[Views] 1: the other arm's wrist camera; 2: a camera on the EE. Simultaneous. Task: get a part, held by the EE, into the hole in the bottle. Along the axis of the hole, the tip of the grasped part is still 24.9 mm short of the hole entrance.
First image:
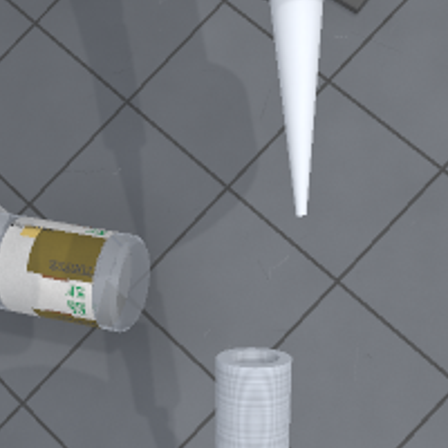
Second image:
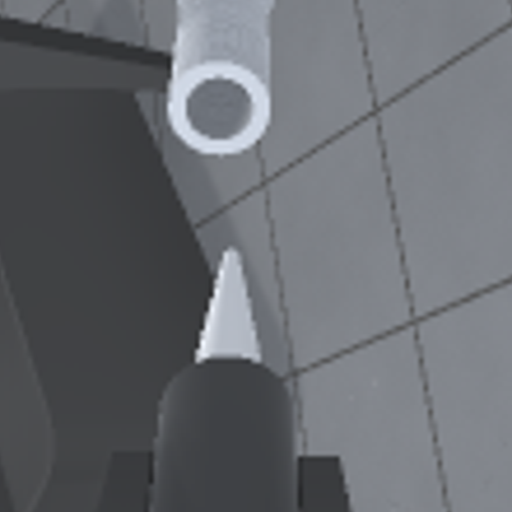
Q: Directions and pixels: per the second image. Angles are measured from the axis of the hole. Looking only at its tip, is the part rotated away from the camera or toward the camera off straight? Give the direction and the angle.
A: Away from the camera, 4°
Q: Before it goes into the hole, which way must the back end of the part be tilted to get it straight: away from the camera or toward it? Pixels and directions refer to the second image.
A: The back end must be tilted 4° away from the camera.
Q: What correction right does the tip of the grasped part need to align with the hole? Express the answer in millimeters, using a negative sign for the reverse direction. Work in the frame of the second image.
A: -2
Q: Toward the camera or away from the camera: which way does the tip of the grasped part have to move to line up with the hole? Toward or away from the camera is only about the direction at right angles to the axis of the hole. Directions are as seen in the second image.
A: Toward
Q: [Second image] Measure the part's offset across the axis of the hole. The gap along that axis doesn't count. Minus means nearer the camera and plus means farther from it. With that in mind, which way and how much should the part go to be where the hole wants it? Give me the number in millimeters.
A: -8 mm
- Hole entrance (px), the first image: (254, 357)
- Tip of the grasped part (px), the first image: (301, 215)
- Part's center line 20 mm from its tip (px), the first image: (298, 91)
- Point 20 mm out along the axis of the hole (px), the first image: (256, 245)
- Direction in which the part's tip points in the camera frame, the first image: [0.05, 0.95, 0.30]
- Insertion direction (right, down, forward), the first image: [-0.02, 0.95, 0.30]
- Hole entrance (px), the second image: (219, 109)
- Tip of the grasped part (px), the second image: (231, 255)
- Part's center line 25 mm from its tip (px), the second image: (228, 360)
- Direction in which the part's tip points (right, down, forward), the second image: [0.01, -0.40, 0.91]
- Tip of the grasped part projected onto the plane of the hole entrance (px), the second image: (234, 163)
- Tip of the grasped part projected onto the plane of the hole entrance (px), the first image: (296, 353)
